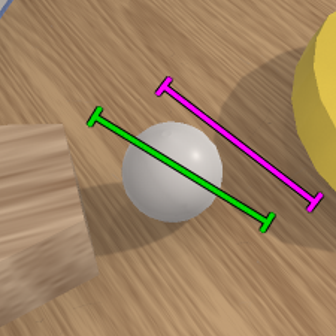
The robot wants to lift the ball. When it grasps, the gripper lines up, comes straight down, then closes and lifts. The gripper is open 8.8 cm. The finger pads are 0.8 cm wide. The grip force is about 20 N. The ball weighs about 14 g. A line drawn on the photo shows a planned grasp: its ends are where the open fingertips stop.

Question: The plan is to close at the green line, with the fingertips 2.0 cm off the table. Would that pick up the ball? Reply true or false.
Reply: true
